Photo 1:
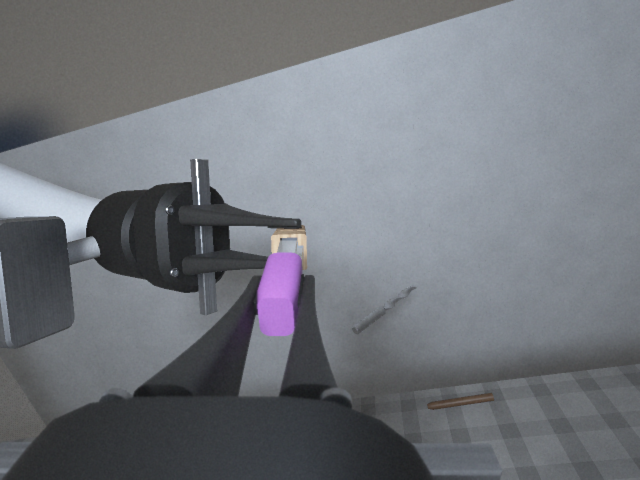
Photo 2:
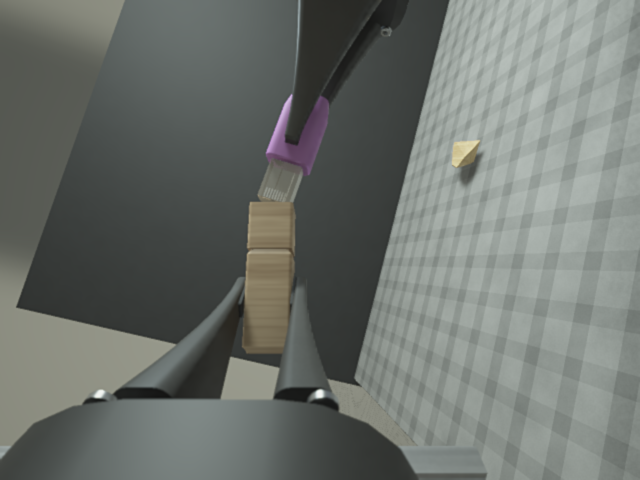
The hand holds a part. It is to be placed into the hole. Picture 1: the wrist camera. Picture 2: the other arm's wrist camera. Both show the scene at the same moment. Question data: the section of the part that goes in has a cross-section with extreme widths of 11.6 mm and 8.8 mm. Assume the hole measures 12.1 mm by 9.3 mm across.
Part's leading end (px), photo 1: (289, 253)
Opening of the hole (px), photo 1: (289, 252)
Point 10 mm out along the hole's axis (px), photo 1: (288, 256)
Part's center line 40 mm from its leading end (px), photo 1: (277, 313)
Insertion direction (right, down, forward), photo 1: [-0.05, -0.11, 0.99]
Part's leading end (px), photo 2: (273, 203)
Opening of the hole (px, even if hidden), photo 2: (273, 209)
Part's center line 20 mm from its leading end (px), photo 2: (292, 153)
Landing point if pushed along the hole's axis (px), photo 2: (273, 209)
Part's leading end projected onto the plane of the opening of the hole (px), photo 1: (289, 252)

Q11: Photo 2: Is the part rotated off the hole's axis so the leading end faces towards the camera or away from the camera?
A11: Away

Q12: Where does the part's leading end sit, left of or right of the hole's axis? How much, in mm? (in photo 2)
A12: Right, 0.1 mm

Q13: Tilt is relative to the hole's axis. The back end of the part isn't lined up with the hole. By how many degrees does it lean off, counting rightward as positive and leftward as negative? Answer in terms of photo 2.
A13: +17.5°

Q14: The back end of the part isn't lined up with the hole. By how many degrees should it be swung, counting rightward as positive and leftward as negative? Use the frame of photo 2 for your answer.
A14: -17.5°
